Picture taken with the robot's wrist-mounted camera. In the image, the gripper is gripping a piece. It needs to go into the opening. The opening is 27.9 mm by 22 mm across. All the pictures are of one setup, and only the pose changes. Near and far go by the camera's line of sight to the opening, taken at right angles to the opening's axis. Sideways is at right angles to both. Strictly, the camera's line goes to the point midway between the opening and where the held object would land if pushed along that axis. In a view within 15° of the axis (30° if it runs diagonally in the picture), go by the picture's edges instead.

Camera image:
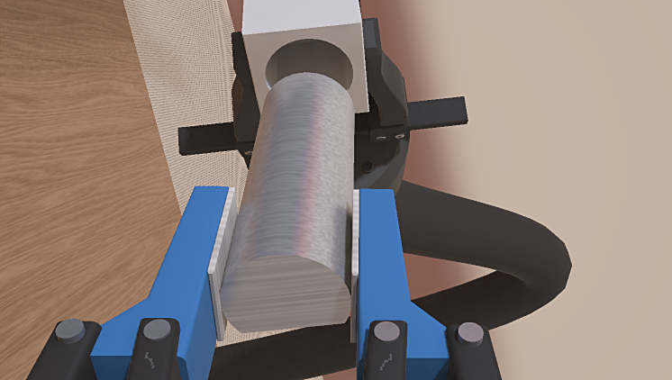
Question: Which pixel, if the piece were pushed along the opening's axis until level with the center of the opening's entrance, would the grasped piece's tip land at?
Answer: (307, 82)

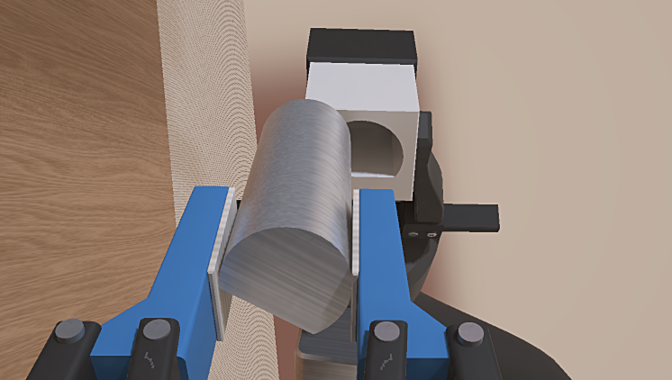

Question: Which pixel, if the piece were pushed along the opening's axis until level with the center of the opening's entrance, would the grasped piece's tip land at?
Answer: (307, 131)

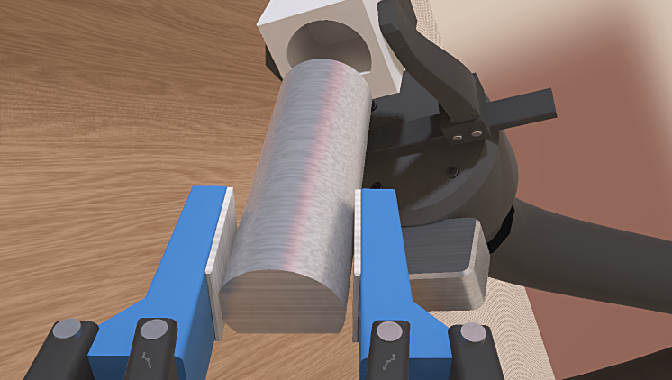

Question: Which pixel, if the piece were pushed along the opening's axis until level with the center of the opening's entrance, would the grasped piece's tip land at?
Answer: (337, 63)

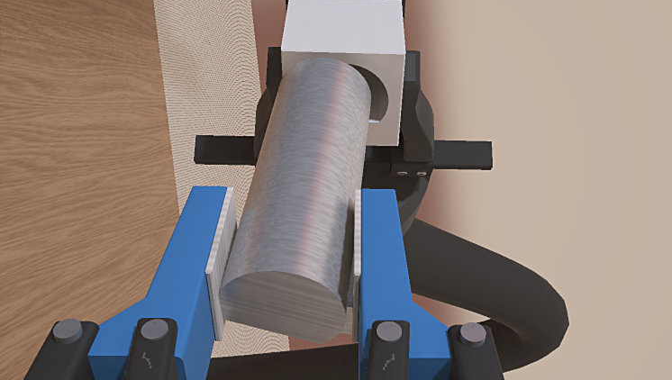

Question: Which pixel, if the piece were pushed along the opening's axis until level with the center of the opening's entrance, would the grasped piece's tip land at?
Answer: (325, 91)

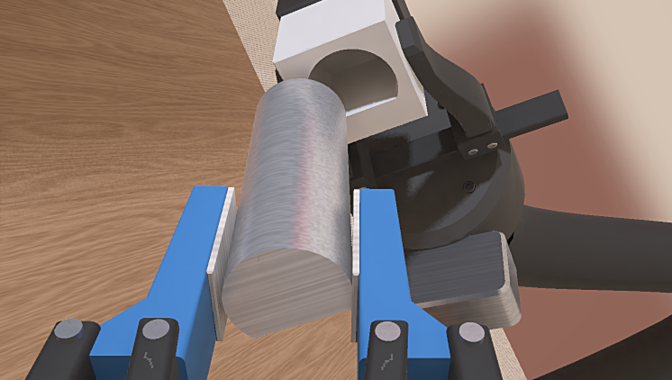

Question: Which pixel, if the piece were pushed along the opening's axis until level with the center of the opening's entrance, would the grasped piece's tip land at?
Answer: (301, 112)

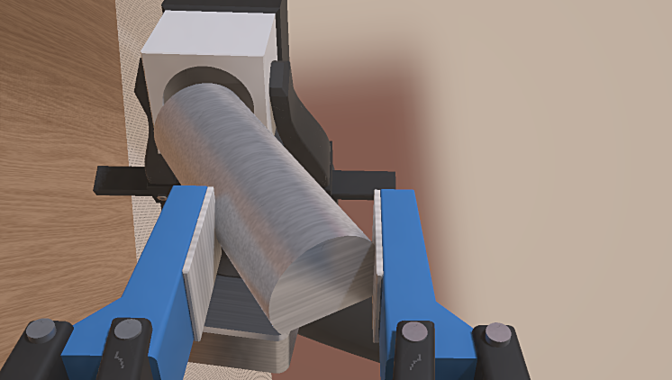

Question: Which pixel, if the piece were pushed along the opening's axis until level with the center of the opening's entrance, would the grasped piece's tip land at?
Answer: (208, 106)

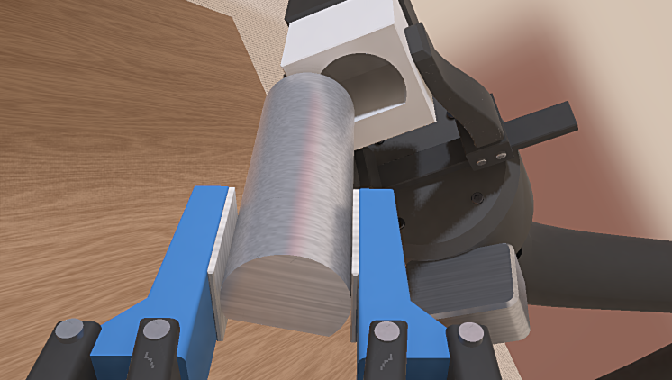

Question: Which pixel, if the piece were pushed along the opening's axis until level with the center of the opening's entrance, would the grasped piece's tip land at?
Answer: (309, 110)

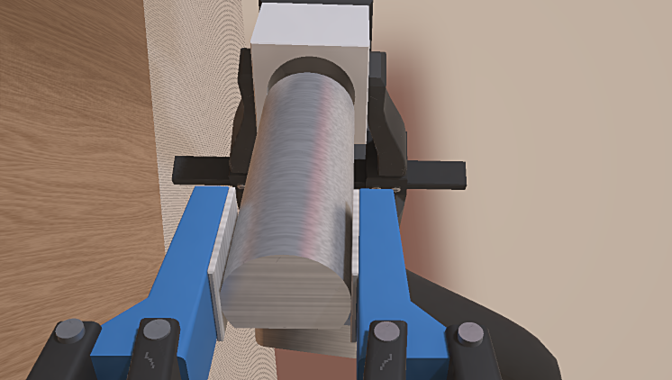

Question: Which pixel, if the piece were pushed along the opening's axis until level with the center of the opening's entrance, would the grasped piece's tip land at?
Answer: (311, 96)
